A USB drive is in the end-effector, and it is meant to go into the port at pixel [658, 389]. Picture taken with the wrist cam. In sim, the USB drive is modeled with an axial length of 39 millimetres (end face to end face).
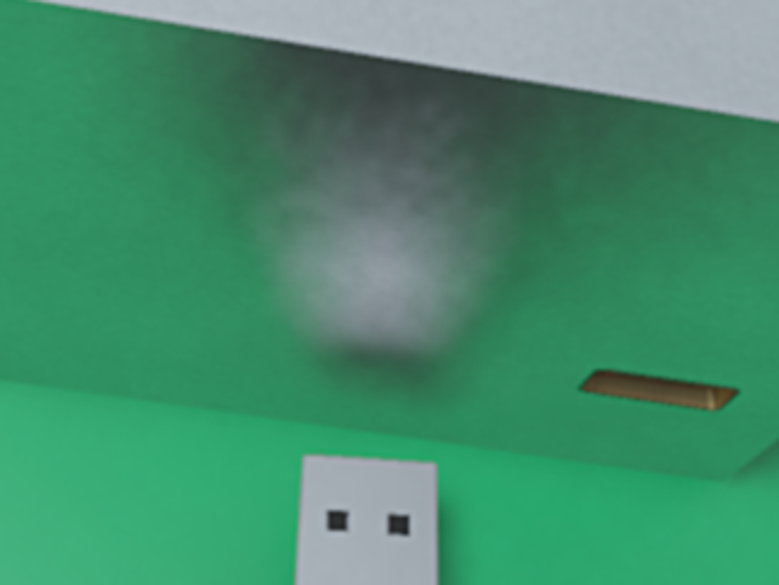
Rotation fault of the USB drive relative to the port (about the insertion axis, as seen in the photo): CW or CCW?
CCW

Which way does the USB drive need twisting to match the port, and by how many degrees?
Clockwise, 11°

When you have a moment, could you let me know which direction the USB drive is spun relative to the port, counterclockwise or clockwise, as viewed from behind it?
Counterclockwise

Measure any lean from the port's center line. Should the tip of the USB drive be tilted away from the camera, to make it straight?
No

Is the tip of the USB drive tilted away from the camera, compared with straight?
Yes

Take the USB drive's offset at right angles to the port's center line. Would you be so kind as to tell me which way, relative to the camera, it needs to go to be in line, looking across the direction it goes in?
Toward the camera

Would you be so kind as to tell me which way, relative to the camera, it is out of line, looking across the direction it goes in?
Away from the camera

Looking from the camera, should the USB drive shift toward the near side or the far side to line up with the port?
Near side

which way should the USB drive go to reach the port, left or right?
right

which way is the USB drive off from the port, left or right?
left

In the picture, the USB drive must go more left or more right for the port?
More right

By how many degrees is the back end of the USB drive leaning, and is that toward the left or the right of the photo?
2°, toward the right.

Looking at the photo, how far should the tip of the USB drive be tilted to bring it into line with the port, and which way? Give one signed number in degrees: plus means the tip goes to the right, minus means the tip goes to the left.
2°
